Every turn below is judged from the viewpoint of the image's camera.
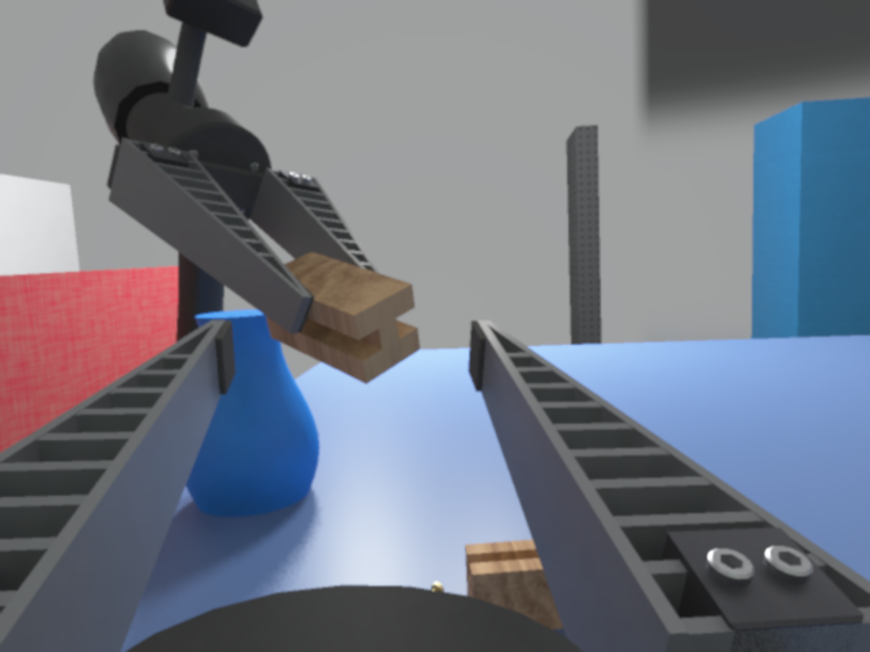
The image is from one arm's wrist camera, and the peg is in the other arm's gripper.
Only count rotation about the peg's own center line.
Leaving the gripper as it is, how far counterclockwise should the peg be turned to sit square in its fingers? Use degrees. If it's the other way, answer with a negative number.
-24.8
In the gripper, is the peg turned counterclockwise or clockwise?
Counterclockwise
